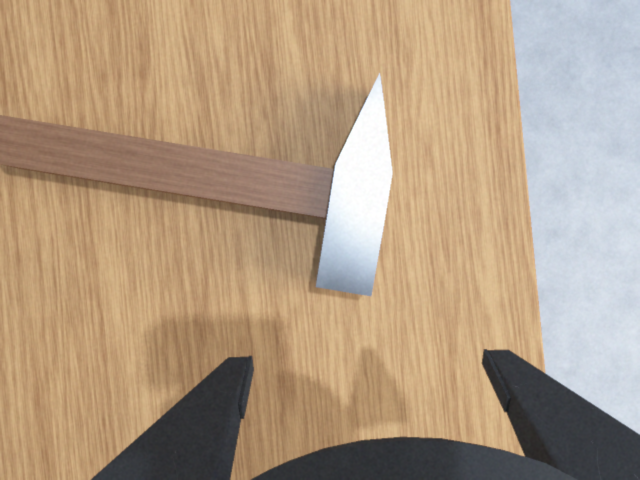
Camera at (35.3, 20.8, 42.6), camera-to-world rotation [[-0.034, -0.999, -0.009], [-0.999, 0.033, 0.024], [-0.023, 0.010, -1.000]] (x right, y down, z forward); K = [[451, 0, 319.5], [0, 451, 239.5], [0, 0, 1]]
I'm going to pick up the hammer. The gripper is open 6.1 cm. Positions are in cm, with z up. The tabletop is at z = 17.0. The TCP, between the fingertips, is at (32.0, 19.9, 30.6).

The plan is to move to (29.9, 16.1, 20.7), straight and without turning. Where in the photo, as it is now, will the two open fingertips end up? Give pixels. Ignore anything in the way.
(368, 345) and (494, 342)

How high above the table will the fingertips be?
3.7 cm

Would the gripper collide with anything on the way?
No
